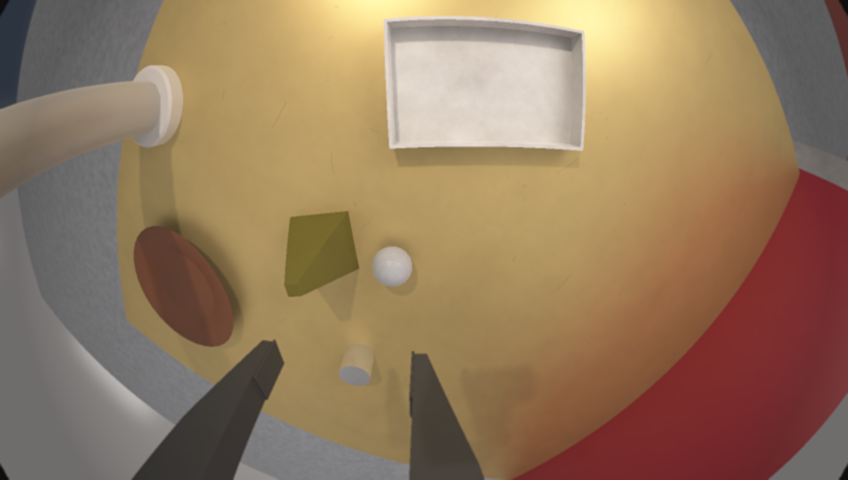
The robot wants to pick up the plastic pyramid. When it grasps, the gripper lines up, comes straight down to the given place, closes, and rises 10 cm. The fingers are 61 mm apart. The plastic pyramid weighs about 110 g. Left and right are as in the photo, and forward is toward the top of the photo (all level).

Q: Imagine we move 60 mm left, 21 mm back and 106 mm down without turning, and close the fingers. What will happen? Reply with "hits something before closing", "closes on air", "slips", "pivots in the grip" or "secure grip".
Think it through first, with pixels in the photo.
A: Open fingertips: (273, 271) and (341, 274)
Their height above the table: 56 mm
Way in: clear.
The fingers overlap it by 26 mm from their tips.
Width at the pads: 27 mm
Once gripped, the pads press on it about 15° from head-on.
Weight: about 110 g
Center of mass: (316, 254), 0 mm horizontally from the middle of where it's gripped
The pads can hold that.
Answer: secure grip

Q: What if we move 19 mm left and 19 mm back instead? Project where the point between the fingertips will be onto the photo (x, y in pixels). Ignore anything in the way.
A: (313, 381)

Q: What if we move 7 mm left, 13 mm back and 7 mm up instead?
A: (330, 387)

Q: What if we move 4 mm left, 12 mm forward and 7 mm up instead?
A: (322, 350)

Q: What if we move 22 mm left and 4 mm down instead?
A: (299, 349)
